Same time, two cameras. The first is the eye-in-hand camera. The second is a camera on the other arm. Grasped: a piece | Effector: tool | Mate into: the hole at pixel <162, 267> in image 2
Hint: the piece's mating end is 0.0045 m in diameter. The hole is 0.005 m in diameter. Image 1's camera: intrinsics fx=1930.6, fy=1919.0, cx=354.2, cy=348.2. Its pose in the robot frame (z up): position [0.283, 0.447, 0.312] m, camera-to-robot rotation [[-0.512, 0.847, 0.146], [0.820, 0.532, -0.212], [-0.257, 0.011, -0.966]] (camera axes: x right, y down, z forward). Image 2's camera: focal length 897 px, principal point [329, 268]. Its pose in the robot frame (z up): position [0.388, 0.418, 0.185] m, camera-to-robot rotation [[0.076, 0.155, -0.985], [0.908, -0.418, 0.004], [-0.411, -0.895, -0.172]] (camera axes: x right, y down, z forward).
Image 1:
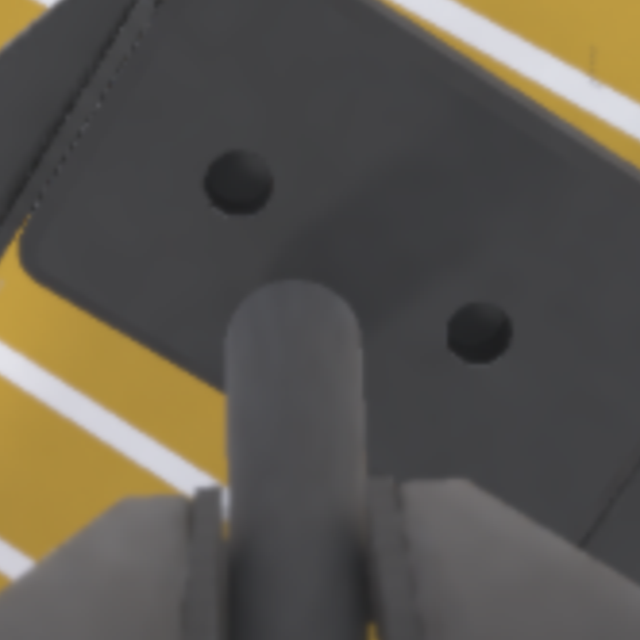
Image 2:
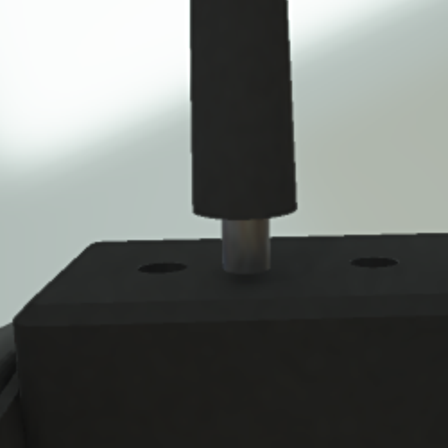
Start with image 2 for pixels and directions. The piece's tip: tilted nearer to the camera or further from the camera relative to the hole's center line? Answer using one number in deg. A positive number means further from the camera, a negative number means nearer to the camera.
2
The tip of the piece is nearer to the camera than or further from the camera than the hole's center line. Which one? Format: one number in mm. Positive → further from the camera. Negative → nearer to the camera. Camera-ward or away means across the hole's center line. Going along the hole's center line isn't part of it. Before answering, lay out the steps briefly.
Tip at [246, 268], hole at [162, 267]
Gap along the axis ≈ 1.1 mm
Pushed straight in, it lands at [247, 280]
Its miss has a component of 17.0 px nearer to the camera
Scale that way ≈ 2.32 px/mm
Offset = 17.0 / 2.32 = 7.3 mm
Answer: -7.3
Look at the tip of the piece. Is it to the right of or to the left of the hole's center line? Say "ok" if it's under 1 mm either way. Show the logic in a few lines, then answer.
Tip at [246, 268], hole at [162, 267]
Gap along the axis ≈ 1.1 mm
Pushed straight in, it lands at [247, 280]
Its miss has a component of 83.7 px to the right
Scale that way ≈ 10.28 px/mm
Offset = 83.7 / 10.28 = 8.1 mm
Answer: Right
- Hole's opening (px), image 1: [238, 184]
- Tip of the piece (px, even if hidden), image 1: [293, 321]
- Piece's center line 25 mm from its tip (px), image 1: [295, 440]
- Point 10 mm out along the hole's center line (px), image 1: [236, 213]
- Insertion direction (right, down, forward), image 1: [-0.05, -0.28, 0.96]
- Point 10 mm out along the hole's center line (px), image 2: [156, 168]
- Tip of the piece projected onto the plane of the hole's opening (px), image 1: [292, 317]
